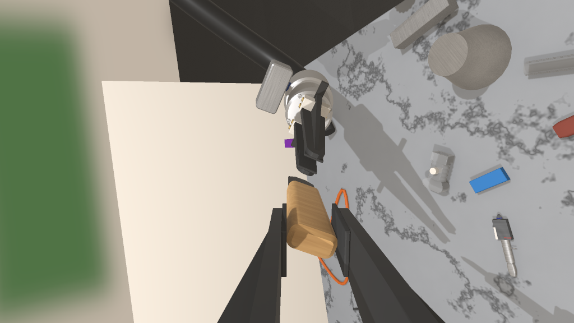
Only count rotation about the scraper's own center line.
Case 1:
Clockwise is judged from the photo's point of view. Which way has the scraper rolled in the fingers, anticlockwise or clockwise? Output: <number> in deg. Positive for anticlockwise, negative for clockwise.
-20.0
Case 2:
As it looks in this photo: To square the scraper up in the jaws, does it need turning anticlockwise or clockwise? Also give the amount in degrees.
anticlockwise, 20.0°
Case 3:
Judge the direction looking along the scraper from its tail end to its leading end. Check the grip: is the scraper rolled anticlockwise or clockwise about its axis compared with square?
clockwise
